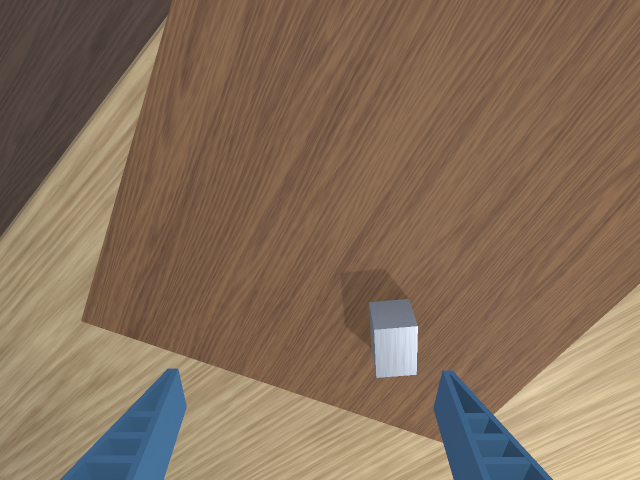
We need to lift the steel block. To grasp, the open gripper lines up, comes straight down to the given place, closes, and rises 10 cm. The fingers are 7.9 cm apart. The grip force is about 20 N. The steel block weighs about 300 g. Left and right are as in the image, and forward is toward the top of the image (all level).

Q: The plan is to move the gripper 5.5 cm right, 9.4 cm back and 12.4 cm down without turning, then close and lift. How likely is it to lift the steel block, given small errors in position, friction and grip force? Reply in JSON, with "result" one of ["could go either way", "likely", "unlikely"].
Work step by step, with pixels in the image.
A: Open fingertips: [336, 333] and [448, 334]
Their height above the table: 1.9 cm
Way in: clear.
The fingers overlap it by 1.0 cm from their tips.
Width at the pads: 3.0 cm
Once gripped, the pads press on it head-on.
Weight: about 300 g
Center of mass: [392, 338], 0.8 cm horizontally from the middle of where it's gripped
The pads can hold that.
Answer: {"result": "likely"}

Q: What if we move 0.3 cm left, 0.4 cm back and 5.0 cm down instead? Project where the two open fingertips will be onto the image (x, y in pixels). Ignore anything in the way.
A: [212, 297] and [399, 299]

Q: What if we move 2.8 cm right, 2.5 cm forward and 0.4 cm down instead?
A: [269, 318] and [543, 321]
